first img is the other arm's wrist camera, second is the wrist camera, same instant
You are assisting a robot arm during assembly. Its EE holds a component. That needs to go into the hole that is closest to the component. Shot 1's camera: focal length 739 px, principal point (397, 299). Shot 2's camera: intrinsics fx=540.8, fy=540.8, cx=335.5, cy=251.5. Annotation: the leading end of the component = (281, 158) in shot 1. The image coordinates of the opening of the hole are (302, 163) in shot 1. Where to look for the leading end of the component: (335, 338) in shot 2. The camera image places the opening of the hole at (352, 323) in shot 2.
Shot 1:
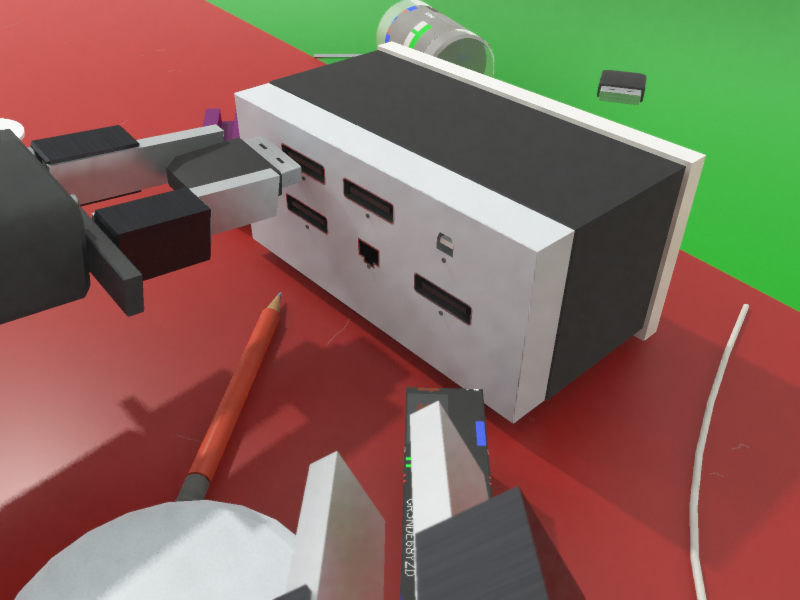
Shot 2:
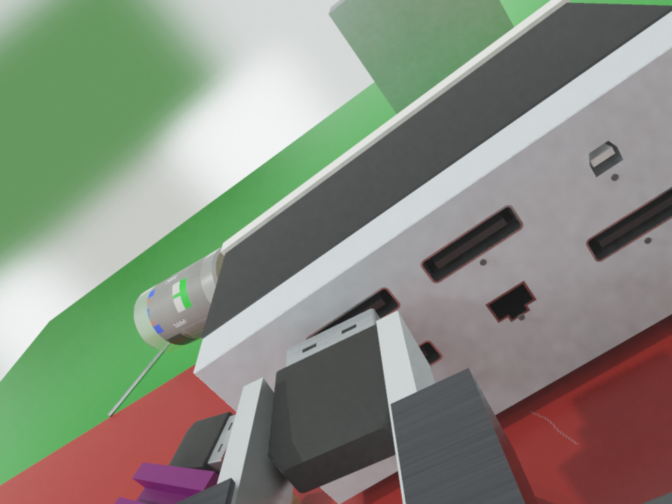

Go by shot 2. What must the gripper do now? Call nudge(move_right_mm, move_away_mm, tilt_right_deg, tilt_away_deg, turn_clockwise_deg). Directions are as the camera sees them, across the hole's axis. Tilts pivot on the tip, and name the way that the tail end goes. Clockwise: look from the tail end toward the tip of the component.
nudge(5.7, 0.3, 2, -1, -7)
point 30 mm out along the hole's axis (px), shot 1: (242, 186)
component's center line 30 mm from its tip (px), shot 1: (218, 179)
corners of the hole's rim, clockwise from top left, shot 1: (281, 143), (323, 166), (324, 184), (283, 160)
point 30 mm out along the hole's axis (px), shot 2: (363, 387)
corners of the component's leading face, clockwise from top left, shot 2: (285, 349), (373, 307), (385, 326), (299, 367)
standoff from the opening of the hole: 0.71 cm
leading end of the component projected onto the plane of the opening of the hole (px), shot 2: (333, 324)
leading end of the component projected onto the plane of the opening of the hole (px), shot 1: (295, 153)
